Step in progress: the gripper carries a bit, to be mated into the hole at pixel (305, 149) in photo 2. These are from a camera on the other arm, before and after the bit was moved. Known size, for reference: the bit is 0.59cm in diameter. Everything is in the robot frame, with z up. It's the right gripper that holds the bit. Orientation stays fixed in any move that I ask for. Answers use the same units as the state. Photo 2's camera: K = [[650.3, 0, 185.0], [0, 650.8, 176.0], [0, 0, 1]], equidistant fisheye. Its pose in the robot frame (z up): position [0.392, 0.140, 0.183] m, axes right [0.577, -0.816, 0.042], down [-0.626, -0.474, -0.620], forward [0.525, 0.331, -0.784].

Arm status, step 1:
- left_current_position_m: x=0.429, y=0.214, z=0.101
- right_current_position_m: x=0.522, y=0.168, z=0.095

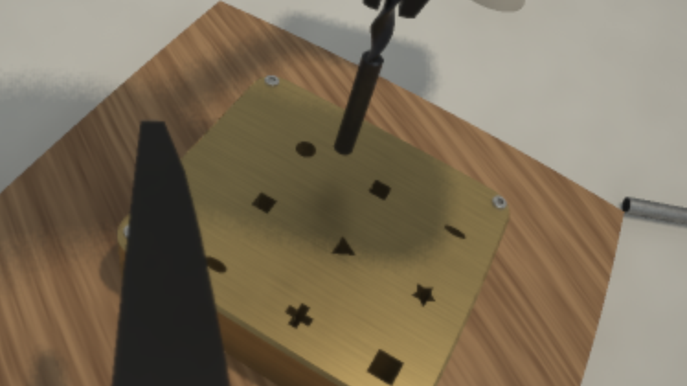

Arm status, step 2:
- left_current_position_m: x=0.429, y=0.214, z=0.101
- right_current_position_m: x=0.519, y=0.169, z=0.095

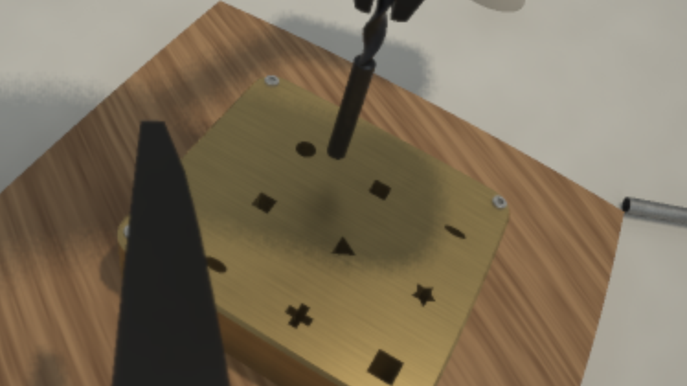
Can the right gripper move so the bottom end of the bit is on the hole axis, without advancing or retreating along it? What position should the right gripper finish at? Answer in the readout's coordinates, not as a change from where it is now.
x=0.524, y=0.180, z=0.095
